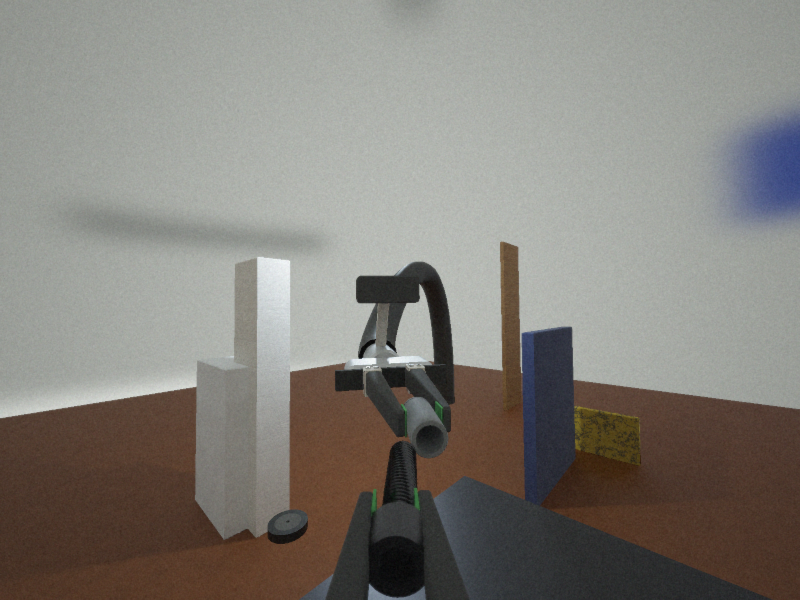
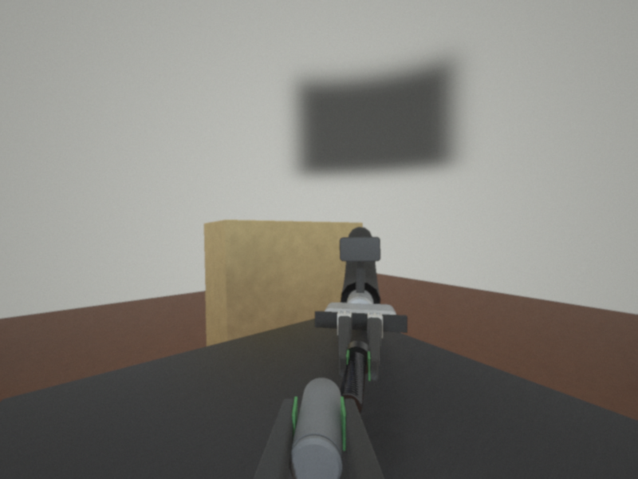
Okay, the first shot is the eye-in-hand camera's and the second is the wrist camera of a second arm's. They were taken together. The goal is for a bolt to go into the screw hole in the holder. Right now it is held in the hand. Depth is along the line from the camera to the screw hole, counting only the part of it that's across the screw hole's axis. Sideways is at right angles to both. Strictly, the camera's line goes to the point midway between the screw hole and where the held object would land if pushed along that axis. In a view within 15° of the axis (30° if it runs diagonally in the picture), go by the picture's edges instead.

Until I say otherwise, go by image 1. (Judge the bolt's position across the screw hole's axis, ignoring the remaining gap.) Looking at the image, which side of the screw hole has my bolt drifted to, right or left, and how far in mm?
Left, 17.7 mm
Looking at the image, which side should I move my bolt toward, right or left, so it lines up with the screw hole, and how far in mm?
Right, 17.7 mm
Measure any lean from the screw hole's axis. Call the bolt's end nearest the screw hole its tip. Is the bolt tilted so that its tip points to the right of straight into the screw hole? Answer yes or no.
yes
